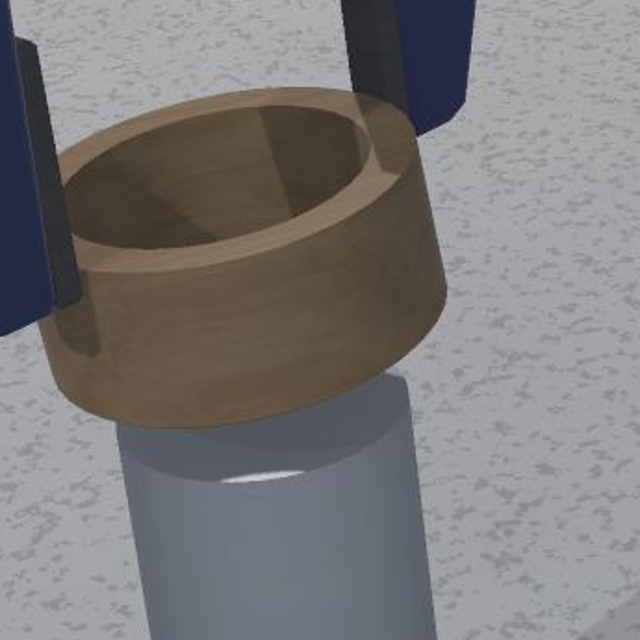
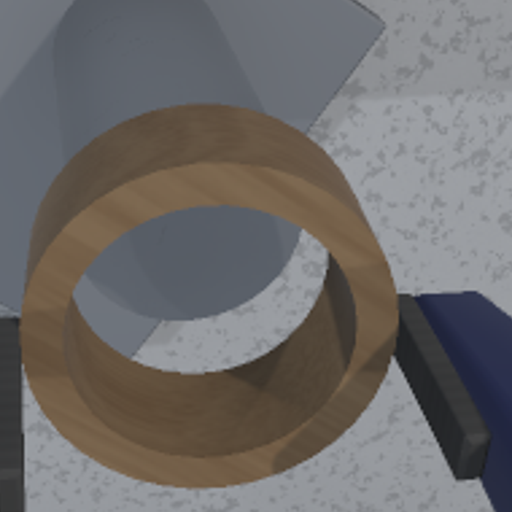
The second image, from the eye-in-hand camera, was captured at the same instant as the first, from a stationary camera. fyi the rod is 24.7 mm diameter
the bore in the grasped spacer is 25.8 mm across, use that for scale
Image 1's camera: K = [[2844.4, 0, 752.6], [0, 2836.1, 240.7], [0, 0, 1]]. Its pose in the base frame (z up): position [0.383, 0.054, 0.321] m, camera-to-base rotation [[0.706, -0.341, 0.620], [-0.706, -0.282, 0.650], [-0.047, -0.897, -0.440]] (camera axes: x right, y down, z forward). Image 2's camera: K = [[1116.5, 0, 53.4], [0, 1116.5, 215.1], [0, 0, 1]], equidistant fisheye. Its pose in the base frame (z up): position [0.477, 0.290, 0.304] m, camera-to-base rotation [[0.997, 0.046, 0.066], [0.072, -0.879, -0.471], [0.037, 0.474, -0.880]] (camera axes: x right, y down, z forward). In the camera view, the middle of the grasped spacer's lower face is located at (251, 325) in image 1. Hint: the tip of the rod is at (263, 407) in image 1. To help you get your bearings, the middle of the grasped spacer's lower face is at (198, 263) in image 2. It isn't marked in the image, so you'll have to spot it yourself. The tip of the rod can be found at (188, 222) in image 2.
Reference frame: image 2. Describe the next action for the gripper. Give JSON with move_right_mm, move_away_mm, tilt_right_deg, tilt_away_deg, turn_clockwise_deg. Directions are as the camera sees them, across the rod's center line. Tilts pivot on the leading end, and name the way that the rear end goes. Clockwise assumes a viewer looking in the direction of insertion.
{"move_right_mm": 0.2, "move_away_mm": -0.1, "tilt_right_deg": 3, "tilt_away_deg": 4, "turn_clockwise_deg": 0}
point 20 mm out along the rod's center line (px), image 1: (233, 194)
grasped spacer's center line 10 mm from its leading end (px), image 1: (225, 220)
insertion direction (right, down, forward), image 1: [0.05, 0.90, 0.44]
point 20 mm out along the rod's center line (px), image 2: (220, 330)
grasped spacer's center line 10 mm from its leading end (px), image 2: (207, 315)
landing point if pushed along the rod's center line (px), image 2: (187, 223)
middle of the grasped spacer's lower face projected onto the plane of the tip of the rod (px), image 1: (263, 408)
